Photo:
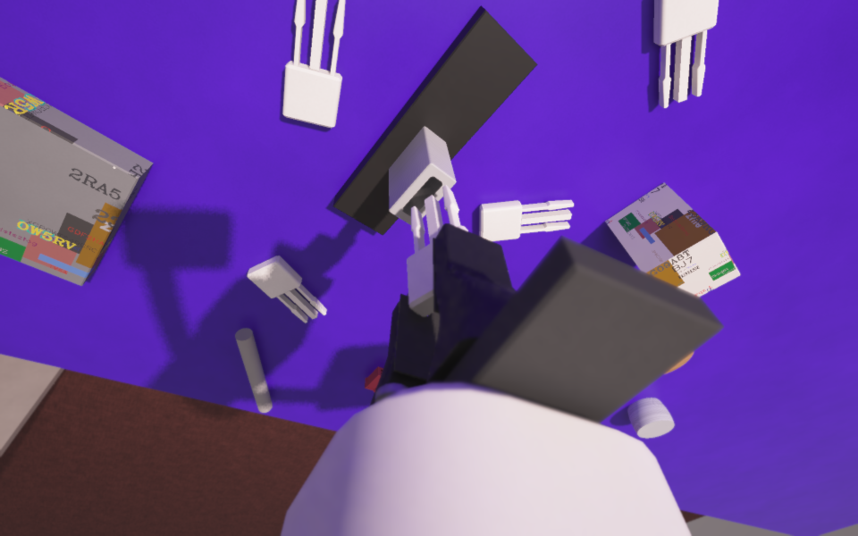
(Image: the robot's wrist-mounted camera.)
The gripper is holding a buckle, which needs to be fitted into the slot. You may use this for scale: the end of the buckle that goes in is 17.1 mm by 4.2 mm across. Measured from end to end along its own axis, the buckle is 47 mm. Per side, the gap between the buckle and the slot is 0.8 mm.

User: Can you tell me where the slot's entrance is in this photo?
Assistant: (422, 197)

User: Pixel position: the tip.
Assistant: (431, 200)

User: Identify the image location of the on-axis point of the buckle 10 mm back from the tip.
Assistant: (434, 216)

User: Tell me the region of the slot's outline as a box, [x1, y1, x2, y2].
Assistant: [402, 176, 442, 216]

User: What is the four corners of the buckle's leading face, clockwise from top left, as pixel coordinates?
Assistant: (410, 208), (446, 184), (452, 192), (417, 216)

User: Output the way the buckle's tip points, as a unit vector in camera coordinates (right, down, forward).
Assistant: [-0.08, -0.64, 0.76]

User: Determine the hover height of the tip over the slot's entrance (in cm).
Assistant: 0.79

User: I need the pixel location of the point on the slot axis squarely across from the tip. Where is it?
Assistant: (423, 208)

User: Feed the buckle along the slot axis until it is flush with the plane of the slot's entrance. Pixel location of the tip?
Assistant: (429, 189)

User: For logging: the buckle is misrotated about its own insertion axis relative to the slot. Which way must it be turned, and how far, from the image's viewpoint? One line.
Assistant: counterclockwise 14 degrees

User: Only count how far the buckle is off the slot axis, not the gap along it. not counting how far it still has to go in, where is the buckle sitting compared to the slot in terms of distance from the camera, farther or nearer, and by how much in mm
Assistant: nearer, 2.8 mm

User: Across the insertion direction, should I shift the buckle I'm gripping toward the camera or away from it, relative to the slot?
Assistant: I should shift it away from the camera.

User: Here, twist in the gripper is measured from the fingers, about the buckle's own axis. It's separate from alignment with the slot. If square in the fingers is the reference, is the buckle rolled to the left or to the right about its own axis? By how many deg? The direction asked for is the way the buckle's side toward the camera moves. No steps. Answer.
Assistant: 28° right

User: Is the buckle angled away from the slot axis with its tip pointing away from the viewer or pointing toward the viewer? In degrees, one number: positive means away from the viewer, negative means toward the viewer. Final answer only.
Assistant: 0

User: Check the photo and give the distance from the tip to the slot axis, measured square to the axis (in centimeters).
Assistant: 0.44
